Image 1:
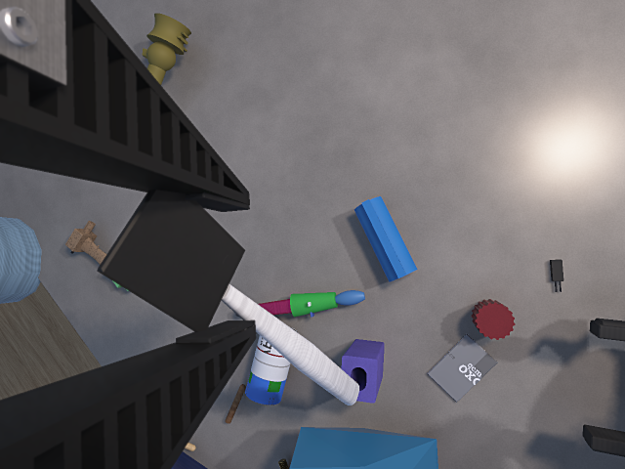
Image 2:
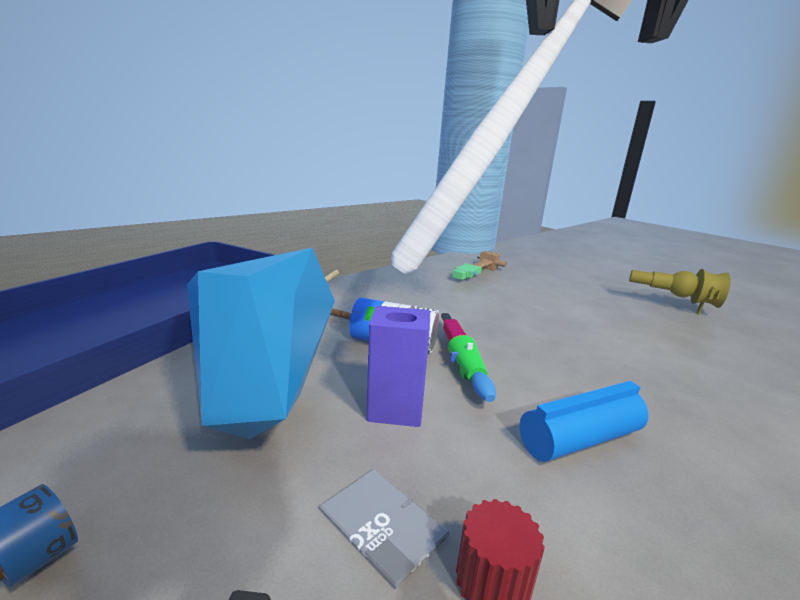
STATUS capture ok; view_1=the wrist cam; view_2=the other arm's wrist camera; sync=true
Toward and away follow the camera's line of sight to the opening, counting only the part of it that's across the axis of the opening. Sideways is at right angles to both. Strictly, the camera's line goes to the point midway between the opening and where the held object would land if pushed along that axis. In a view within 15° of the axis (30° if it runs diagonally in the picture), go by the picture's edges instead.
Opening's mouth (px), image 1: [358, 379]
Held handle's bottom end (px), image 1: [353, 395]
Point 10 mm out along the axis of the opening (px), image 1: [356, 384]
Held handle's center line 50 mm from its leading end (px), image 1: [315, 364]
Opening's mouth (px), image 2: [401, 317]
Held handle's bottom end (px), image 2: [398, 269]
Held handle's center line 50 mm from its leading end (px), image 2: [470, 164]
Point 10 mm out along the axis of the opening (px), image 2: [402, 295]
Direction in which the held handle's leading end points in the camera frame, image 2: [-0.57, 0.81, 0.13]
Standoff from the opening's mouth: 21.7 mm
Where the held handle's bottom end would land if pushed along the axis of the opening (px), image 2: [396, 317]
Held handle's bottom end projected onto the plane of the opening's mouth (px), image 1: [359, 383]
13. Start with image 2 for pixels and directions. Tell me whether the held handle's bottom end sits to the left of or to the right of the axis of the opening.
Left
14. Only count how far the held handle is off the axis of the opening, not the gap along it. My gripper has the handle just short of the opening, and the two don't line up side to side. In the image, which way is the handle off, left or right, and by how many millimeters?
Left, 2.2 mm
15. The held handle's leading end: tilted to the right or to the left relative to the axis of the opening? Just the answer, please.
Left
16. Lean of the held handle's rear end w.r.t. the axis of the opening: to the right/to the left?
Right
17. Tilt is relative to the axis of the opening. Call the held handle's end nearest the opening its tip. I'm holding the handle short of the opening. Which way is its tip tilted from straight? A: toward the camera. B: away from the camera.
A
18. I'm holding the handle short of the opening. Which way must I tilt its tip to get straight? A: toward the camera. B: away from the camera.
B
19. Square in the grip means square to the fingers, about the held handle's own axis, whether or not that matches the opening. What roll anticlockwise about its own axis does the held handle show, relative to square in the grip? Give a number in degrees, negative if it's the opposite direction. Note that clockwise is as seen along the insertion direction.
-10.2
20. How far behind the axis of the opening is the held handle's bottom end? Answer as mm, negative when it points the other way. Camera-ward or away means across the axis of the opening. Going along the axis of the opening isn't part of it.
-0.4
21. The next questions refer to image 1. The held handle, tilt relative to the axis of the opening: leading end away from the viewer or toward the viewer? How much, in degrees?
Away, 24.4 degrees
